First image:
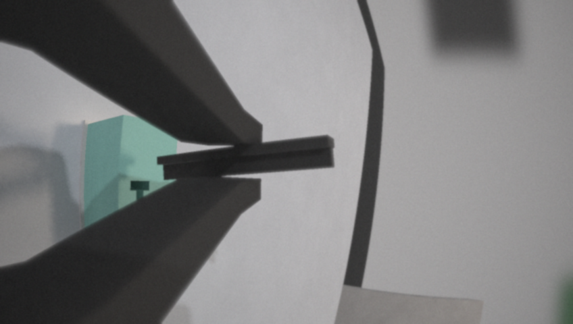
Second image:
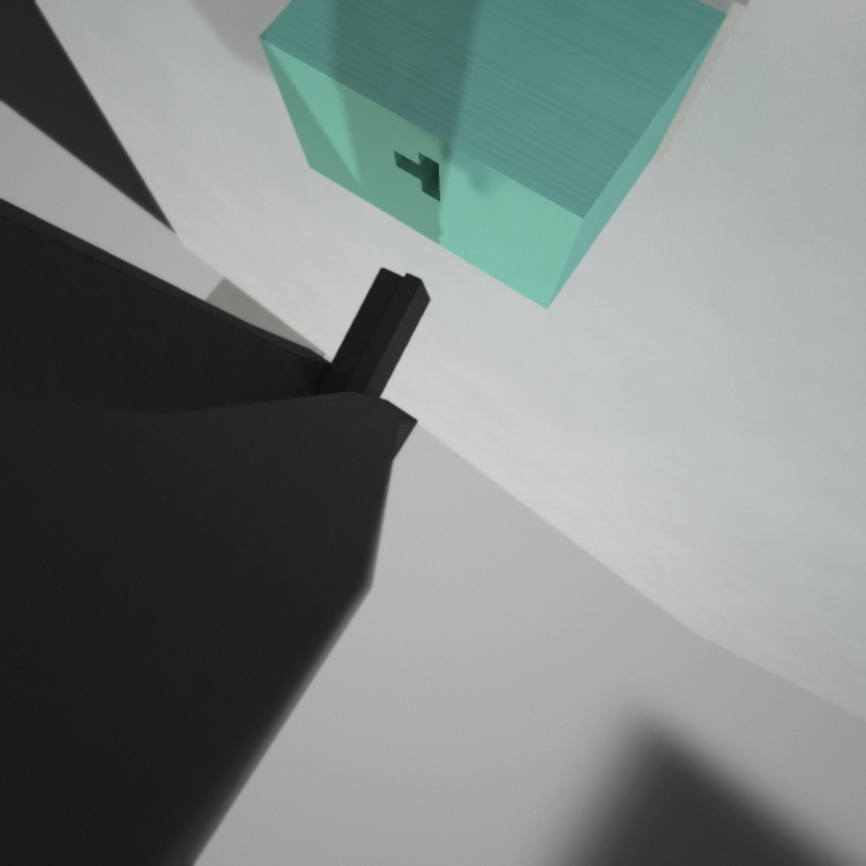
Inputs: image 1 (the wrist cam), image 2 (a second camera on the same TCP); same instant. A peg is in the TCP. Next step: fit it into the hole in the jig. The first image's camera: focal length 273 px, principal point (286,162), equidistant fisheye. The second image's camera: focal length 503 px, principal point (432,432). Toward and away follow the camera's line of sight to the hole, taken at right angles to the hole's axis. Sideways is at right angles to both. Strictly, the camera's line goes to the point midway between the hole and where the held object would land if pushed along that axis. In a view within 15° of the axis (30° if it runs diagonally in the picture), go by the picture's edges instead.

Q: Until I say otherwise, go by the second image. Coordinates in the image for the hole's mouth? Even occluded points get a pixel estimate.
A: (417,170)
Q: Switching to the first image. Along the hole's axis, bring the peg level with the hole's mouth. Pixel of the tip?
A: (139,166)
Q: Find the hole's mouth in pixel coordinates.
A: (139,192)
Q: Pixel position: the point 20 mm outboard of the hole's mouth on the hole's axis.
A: (165,197)
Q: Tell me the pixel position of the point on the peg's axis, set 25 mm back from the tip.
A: (216,163)
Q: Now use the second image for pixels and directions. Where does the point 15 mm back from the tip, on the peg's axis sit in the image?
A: (366,353)
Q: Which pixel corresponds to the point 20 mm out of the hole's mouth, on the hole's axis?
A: (353,251)
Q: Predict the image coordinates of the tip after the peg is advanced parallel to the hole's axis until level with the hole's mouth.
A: (466,197)
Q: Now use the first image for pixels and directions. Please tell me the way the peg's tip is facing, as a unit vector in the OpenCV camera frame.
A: [-0.94, 0.09, 0.33]
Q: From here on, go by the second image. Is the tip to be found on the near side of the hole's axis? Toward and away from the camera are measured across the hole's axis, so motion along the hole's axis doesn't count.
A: yes
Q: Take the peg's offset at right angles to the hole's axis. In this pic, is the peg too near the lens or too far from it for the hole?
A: Too near
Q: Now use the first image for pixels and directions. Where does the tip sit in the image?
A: (164,168)
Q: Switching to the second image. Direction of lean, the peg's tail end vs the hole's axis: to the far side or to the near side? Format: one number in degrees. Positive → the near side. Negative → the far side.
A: -5
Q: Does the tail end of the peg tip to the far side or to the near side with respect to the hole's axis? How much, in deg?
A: 5 deg to the far side
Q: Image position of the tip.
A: (405,279)
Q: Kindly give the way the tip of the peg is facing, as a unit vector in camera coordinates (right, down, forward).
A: [0.46, -0.89, 0.01]
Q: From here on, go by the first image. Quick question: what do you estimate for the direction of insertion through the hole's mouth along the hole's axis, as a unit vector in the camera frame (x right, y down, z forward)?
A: [-0.88, -0.02, 0.48]
